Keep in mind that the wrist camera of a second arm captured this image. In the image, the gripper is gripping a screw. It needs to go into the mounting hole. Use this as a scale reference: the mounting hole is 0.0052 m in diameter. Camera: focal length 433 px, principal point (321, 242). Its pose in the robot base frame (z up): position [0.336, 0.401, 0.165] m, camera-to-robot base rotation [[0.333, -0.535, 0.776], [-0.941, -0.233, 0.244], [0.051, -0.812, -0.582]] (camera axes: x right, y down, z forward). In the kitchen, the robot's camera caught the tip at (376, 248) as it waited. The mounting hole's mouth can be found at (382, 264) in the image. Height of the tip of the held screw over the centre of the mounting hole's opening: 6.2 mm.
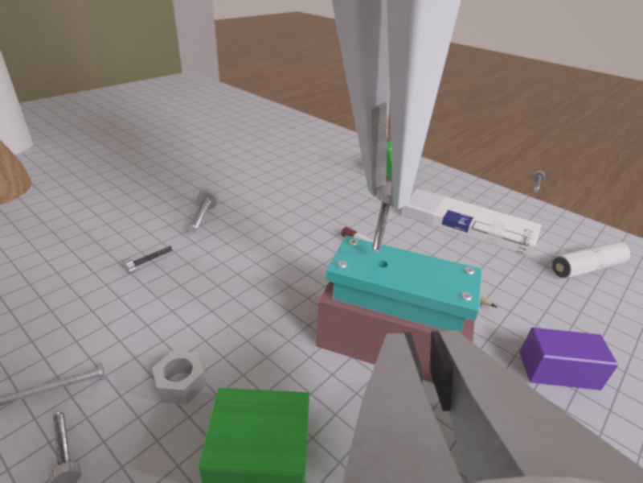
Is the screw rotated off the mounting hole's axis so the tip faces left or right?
left

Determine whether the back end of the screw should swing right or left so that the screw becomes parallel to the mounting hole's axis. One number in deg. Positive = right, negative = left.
-3

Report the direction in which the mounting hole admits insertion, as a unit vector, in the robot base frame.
[0.00, 0.00, -1.00]

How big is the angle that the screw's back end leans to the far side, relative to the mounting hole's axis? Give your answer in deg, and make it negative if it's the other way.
4

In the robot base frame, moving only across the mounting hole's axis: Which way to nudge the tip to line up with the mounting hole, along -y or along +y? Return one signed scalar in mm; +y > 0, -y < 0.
-4.0

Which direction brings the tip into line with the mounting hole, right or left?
right

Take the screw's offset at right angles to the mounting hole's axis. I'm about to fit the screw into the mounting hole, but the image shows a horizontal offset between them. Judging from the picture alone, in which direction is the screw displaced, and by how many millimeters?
Left, 3.7 mm.

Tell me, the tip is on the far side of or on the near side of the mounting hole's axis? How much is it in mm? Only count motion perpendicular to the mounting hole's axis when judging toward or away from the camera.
far side, 2.1 mm

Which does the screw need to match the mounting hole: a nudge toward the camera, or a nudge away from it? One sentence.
It needs a nudge toward the camera.
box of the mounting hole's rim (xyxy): [376, 260, 388, 267]
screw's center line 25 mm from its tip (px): (387, 197)
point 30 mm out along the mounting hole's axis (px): (392, 205)
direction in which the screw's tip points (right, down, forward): [-0.12, 0.84, 0.53]
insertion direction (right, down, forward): [-0.05, 0.81, 0.58]
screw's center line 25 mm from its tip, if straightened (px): (383, 198)
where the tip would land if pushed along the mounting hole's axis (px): (374, 259)
